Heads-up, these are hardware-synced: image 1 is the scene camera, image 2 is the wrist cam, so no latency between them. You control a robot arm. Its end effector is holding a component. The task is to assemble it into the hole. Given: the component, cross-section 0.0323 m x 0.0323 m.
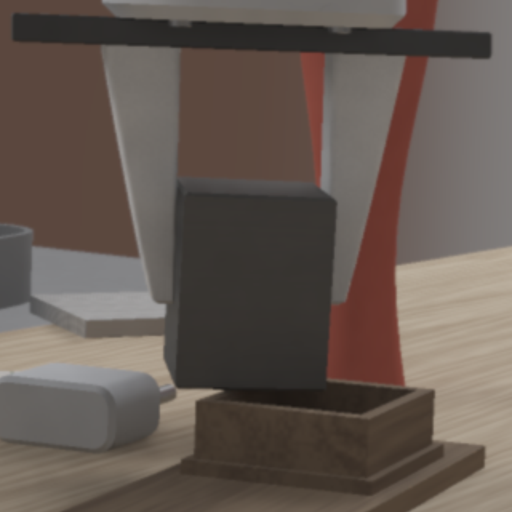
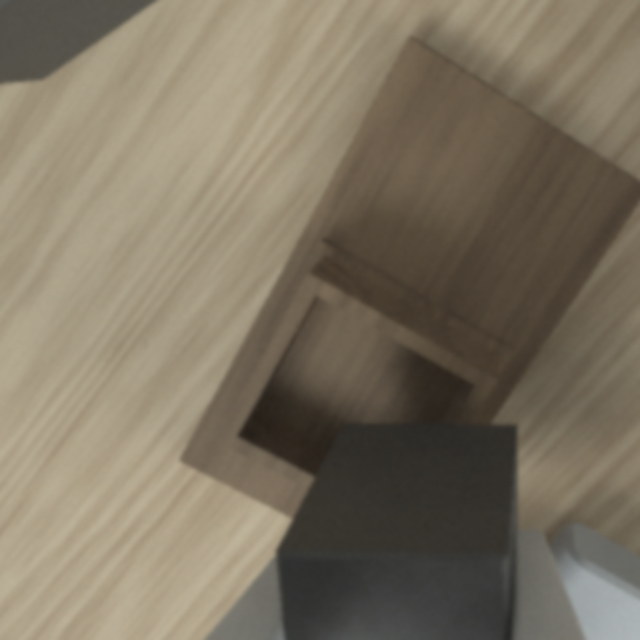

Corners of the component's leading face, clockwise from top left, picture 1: (166, 361), (302, 364), (322, 391), (177, 389)
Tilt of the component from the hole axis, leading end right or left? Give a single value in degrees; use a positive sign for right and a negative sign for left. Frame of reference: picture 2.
1
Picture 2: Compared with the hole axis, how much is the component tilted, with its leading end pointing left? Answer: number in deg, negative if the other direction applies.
-1
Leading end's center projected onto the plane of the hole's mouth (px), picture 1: (242, 379)
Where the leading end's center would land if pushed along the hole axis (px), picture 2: (434, 496)
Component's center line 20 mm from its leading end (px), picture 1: (247, 287)
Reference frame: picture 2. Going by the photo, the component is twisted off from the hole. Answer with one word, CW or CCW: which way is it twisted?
CCW
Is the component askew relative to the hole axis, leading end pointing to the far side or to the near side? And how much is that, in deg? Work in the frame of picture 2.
Far side, 1°
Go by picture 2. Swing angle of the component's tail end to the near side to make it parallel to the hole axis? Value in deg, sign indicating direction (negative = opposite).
-1
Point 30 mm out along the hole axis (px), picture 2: (313, 498)
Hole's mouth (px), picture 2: (354, 411)
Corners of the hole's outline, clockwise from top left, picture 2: (315, 295), (475, 385), (389, 516), (236, 436)
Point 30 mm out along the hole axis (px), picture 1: (324, 256)
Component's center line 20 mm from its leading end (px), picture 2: (418, 560)
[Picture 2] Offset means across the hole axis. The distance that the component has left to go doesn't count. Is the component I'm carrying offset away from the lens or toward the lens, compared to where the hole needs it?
It's offset away from the lens.
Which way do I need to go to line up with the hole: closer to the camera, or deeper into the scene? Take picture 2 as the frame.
Closer to the camera.
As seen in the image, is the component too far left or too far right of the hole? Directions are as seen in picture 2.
Too far right
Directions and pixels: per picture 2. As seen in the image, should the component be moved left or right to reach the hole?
Left
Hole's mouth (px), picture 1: (318, 394)
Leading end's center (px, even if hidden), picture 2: (434, 498)
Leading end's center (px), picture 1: (242, 376)
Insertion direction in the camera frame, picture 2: [0.01, -0.32, 0.95]
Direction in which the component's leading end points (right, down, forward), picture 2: [0.02, -0.30, 0.95]
